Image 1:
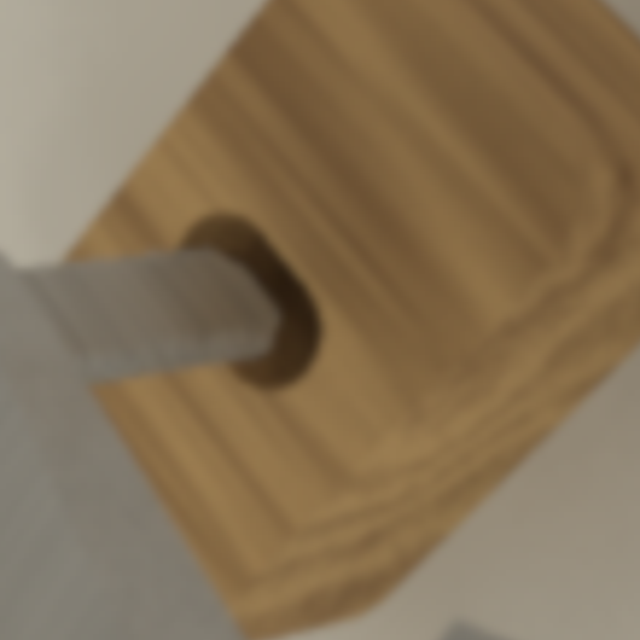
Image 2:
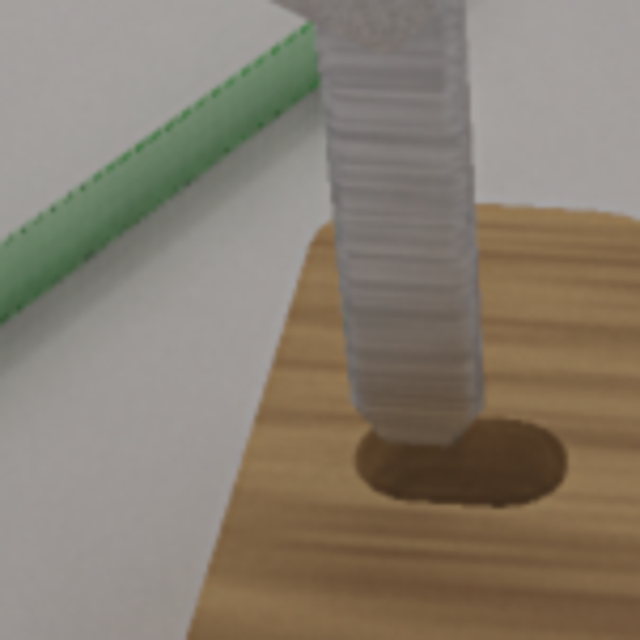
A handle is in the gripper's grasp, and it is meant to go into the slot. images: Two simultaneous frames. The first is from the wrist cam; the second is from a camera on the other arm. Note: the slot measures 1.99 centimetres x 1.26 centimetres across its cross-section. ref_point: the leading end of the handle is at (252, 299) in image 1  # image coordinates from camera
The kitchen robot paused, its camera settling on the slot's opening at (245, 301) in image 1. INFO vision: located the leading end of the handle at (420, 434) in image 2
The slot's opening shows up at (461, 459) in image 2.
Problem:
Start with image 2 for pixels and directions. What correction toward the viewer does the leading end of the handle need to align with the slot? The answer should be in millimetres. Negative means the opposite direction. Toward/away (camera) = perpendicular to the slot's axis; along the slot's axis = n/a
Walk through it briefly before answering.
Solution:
Image 2: leading end at (420, 434), slot at (461, 459)
Image 1: leading end at (252, 299), slot at (245, 301)
Let g be the gap along the axis, d the offset away from image 2's camera, and s the offset to the right in image 2
s ≈ -3.7 mm
In image 2 it looks 2.3 mm out along the axis: 0.76 g + 0.66 d + 0.01 s = 2.3
In image 1 it looks -0.1 mm across the axis (down is positive): 0.74 d - 0.67 s = -0.1
Solving: g = 6.1 mm, d = -3.5 mm
Final answer: -3.5
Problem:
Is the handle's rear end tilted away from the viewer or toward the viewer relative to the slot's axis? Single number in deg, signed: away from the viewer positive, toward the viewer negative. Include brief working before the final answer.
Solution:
Leading end at (420, 434)
30 mm back along its center line: (399, 150)
If it were straight, that would be at (413, 153)
The difference has a component of 3.5 px away from the viewer
At about 6.66 px/mm, that's 3.5 / 6.66 = 0.5 mm
Its rear end leans asin(0.5 / 30) = 1° that way, so its leading end points toward the viewer
Final answer: 1
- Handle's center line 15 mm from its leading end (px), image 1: (161, 311)
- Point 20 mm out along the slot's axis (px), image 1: (122, 309)
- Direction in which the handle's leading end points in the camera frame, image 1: [0.68, -0.05, 0.73]
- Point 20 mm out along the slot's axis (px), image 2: (460, 286)
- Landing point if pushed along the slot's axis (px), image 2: (421, 485)
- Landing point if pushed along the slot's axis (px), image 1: (288, 296)
